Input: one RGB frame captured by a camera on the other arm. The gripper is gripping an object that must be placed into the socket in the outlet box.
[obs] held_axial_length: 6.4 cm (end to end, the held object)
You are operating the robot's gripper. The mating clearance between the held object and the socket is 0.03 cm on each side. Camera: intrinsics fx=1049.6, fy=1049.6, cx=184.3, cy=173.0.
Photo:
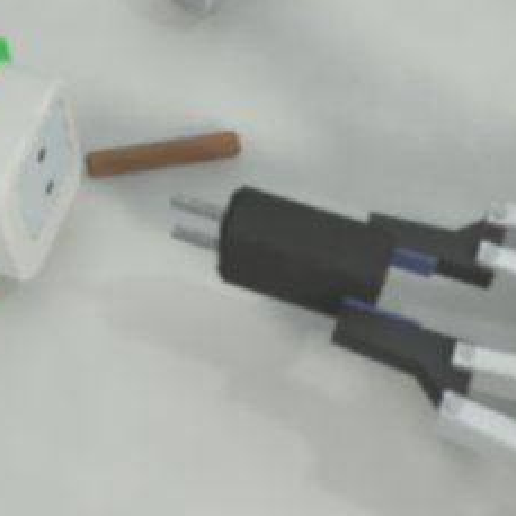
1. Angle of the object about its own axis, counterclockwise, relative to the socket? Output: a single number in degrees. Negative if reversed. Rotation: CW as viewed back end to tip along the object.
-1.7
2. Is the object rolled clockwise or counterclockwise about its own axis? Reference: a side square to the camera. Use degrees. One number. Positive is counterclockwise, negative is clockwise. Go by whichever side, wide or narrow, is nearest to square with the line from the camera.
-27.5
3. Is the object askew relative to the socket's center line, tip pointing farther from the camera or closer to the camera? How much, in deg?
0.0 deg
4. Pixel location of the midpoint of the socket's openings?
(45, 171)
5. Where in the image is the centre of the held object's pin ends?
(172, 215)
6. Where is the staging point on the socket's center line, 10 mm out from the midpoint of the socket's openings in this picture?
(76, 181)
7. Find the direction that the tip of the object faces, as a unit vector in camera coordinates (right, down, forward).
[-0.94, -0.29, 0.18]
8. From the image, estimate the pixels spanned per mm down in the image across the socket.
3.3
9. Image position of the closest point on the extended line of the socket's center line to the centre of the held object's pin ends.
(172, 211)
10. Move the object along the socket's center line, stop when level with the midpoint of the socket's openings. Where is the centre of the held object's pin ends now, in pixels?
(47, 176)
